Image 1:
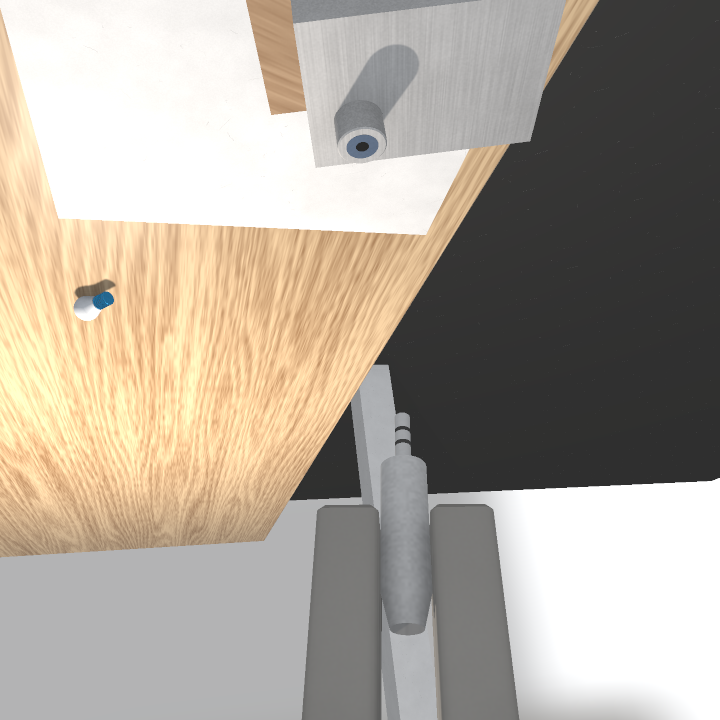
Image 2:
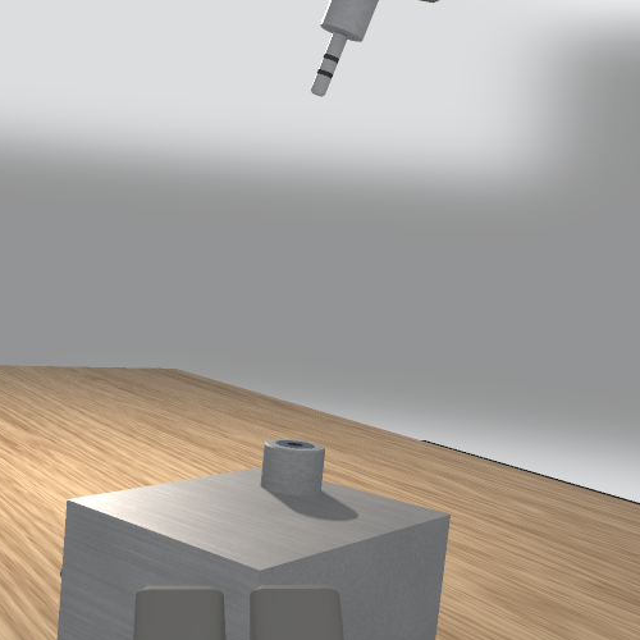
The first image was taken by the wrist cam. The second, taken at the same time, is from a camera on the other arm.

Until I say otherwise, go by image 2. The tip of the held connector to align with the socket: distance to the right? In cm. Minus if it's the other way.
0.29
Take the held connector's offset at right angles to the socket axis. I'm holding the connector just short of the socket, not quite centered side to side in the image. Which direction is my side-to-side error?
Leftward.
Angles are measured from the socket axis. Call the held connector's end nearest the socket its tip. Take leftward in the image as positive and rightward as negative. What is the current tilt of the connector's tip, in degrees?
17°
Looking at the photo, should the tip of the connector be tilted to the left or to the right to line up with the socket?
To the right.
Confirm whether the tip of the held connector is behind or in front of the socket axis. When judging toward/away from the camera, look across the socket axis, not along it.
Behind
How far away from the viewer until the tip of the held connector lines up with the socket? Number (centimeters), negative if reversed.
-0.22
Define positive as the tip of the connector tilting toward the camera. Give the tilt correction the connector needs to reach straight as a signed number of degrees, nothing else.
4
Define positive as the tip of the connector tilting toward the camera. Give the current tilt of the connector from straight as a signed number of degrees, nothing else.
-4
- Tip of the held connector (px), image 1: (402, 415)
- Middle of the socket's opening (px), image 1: (362, 146)
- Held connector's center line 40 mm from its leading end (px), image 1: (406, 584)
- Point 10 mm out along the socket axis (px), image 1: (366, 174)
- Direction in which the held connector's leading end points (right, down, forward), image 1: [0.03, -0.75, 0.66]
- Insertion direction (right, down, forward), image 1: [-0.11, -0.89, 0.44]
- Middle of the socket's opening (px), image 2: (294, 444)
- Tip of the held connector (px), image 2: (316, 94)
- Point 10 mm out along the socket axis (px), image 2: (299, 402)
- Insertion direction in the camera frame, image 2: [-0.08, 0.99, 0.12]
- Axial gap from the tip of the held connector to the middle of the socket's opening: 7.96 cm
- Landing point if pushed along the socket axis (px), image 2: (282, 441)
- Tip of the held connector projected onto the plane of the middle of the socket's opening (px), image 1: (362, 155)
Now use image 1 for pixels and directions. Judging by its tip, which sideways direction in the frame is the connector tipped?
Right
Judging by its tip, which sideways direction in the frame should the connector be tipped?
Left
